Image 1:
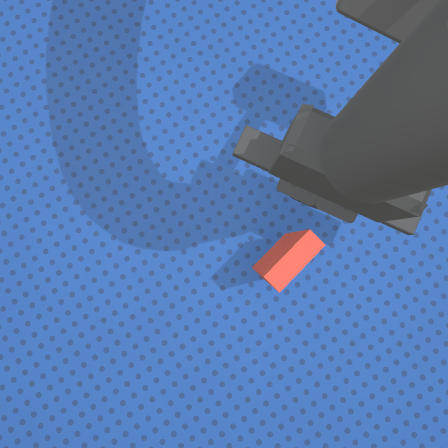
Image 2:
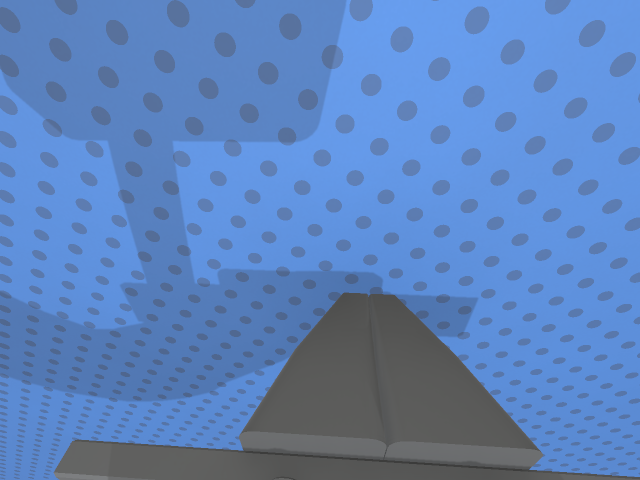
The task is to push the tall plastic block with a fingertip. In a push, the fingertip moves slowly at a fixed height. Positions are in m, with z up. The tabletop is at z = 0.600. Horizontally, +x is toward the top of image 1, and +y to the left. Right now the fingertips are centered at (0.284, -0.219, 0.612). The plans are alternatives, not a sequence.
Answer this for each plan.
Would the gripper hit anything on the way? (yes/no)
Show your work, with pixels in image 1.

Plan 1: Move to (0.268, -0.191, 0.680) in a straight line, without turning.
Path of the gripper's tip: (304, 193) to (290, 200)
Height above the table: 0.012 m to 0.080 m
Nothing is in the way.
Answer: no

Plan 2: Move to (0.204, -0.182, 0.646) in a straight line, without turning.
Path of the gripper's tip: (304, 193) to (263, 312)
Height above the table: 0.012 m to 0.046 m
After 0.016 m, a finger hits the tall plastic block at (310, 231).
Answer: yes
